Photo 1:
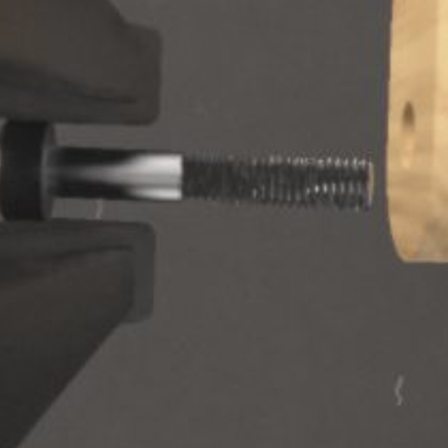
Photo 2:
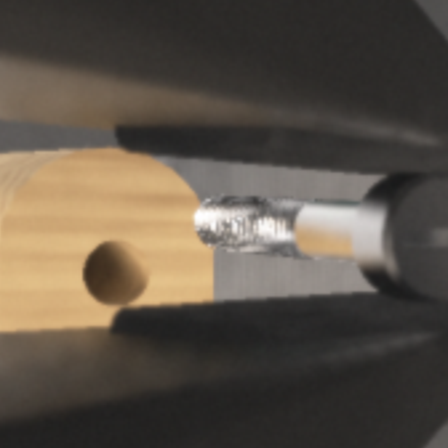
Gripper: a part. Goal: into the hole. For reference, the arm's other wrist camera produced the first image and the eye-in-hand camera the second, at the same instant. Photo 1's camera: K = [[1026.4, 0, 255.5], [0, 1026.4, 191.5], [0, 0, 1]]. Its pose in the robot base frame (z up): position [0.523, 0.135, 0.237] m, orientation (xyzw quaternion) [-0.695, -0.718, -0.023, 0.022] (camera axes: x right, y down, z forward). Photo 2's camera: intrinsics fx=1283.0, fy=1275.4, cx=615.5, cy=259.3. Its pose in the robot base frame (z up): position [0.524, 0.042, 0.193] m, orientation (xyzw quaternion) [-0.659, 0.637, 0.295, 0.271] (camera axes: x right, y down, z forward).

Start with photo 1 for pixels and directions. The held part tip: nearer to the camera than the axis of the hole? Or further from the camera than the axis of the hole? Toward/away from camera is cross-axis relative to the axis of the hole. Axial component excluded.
Further
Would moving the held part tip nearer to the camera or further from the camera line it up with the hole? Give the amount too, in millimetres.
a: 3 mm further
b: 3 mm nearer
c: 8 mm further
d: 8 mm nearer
d
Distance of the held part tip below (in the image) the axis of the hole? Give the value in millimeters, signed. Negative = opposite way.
5
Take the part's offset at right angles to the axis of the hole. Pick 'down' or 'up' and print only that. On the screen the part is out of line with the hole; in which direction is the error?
down
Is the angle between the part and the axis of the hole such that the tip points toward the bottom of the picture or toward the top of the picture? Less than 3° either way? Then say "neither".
neither
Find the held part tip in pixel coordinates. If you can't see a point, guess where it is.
(368, 185)
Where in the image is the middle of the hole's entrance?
(407, 134)
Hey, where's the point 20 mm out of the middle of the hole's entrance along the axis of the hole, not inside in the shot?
(175, 125)
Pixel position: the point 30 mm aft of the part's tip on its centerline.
(48, 171)
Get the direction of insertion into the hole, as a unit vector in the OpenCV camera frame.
[1.00, 0.03, 0.06]
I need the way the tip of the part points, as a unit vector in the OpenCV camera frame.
[1.00, 0.04, 0.05]
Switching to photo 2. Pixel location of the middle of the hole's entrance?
(117, 273)
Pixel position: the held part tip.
(218, 222)
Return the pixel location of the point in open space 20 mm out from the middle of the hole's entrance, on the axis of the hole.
(221, 286)
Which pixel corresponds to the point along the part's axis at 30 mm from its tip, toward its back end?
(408, 235)
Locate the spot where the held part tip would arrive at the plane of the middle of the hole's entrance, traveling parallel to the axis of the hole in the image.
(210, 222)
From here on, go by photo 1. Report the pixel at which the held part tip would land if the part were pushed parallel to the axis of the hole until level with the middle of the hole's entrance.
(386, 186)
